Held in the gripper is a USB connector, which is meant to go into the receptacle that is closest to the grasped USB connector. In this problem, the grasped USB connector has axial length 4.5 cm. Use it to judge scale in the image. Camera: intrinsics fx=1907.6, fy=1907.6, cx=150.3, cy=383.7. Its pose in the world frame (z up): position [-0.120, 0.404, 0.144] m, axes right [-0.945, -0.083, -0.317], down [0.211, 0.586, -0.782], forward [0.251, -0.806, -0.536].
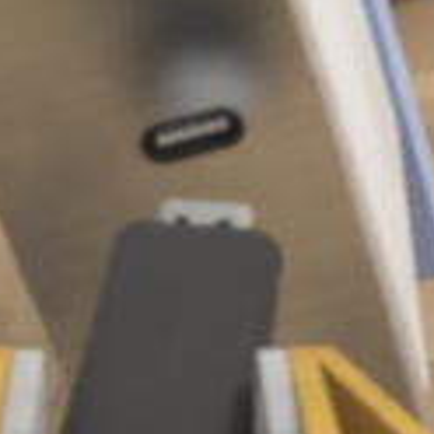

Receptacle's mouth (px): [192, 136]
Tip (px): [206, 212]
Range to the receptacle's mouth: 17.7 cm
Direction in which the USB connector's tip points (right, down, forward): [0.14, -0.60, 0.79]
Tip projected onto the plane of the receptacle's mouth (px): [209, 160]
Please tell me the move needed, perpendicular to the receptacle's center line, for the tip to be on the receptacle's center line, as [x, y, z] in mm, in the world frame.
[0.8, 0.0, 2.9]
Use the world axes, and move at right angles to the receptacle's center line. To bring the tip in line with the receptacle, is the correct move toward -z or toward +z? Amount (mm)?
2.9 mm +z
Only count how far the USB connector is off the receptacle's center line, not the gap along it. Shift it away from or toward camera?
Toward
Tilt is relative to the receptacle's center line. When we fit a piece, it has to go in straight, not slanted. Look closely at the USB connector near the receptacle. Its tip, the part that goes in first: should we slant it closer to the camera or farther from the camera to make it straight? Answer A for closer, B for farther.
B
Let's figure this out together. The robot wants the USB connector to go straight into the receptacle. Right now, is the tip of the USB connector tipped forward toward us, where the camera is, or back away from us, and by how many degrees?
Forward toward us, 2 degrees.
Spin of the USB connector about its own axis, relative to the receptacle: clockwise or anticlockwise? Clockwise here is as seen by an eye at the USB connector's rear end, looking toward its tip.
Clockwise
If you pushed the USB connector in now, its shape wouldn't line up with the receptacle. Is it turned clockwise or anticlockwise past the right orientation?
It's turned clockwise past it.
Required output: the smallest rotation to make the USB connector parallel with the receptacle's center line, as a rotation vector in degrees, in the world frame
[0, 0, 5]
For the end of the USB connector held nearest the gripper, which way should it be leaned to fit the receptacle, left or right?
right
